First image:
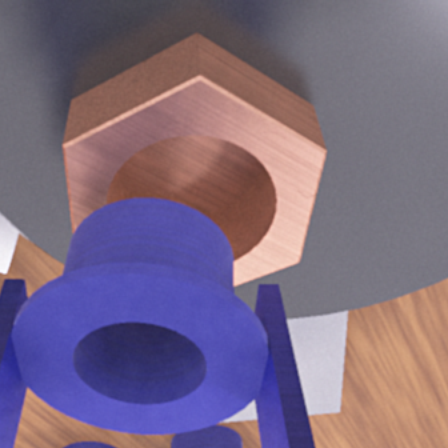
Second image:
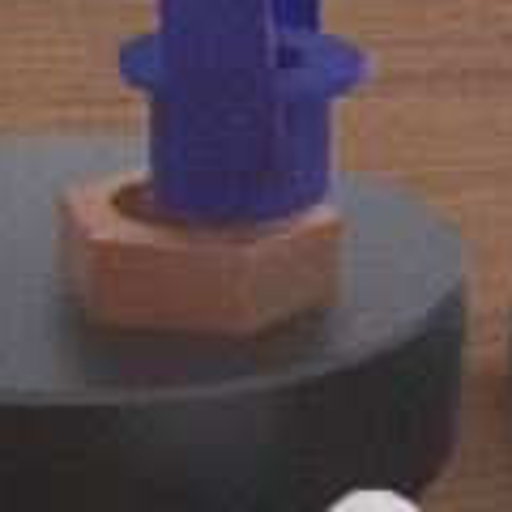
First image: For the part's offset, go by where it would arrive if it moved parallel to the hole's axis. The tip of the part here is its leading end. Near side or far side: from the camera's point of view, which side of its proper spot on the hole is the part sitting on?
Far side
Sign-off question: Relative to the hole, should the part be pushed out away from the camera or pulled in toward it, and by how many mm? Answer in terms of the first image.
In toward the camera, 7.2 mm
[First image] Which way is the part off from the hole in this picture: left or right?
left
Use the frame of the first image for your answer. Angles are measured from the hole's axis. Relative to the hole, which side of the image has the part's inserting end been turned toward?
Right
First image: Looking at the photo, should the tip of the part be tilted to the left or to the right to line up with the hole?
To the left.
